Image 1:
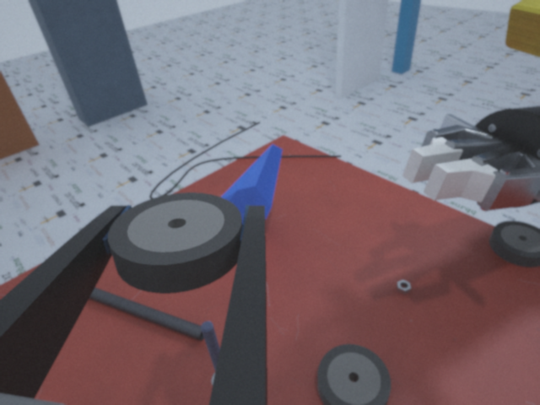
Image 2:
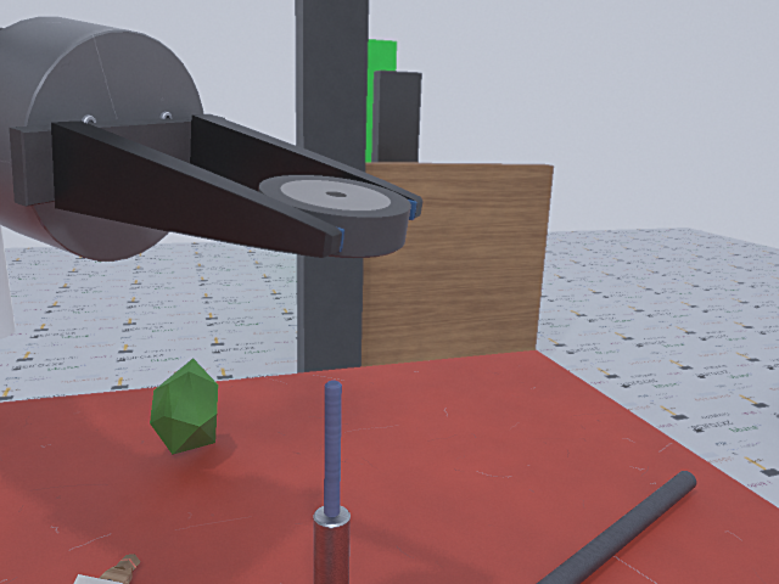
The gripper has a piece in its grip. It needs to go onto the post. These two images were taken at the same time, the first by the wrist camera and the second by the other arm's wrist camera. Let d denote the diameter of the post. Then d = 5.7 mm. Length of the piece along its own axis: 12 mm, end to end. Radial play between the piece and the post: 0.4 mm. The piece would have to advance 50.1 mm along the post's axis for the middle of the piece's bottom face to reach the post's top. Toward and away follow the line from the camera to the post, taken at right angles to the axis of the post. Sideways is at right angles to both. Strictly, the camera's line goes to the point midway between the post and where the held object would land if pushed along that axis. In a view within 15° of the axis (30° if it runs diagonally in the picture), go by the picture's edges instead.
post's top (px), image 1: [206, 325]
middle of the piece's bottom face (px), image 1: [181, 250]
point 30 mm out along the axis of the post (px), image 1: [193, 283]
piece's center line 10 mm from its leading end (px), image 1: [177, 228]
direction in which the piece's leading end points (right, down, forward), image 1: [0.02, 0.87, 0.49]
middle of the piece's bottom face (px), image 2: [331, 232]
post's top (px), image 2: [333, 382]
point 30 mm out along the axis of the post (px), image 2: [334, 295]
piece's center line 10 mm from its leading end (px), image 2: [335, 201]
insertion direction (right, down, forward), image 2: [-0.03, 0.96, 0.27]
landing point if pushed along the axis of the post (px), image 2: [330, 381]
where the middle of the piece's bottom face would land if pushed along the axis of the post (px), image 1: [206, 327]
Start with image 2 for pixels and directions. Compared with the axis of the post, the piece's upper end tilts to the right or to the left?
right
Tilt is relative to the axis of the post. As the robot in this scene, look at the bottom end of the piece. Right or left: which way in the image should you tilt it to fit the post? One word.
right
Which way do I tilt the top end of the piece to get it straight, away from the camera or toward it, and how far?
Away from the camera, 7.0 degrees
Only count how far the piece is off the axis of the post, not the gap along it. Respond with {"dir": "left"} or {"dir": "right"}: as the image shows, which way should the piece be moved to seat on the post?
{"dir": "right"}
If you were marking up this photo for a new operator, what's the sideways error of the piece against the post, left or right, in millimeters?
Left, 1.0 mm
